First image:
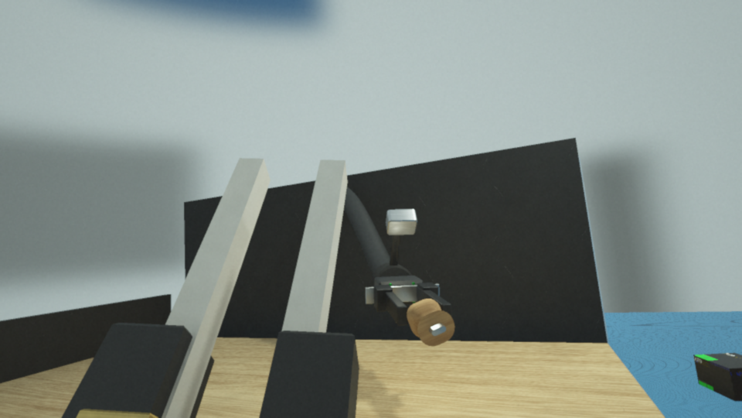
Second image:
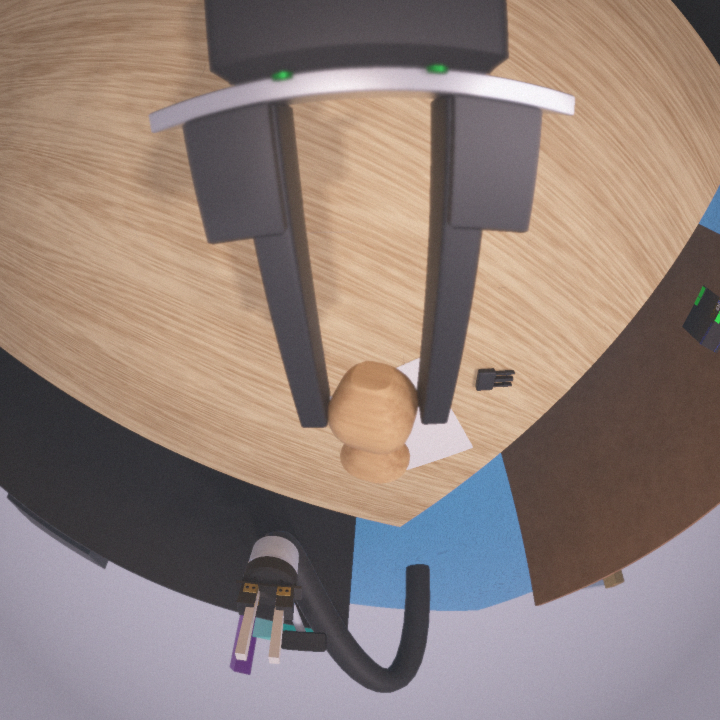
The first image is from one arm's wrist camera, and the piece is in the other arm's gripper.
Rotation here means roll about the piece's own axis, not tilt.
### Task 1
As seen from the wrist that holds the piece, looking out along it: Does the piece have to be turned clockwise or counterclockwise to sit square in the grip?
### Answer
counterclockwise

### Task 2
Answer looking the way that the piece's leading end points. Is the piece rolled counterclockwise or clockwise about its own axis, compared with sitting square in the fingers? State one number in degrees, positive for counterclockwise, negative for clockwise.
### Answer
-20

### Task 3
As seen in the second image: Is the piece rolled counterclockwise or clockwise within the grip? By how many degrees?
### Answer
20° clockwise

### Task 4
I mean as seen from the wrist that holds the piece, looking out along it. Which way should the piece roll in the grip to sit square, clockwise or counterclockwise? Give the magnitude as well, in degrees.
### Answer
20° counterclockwise
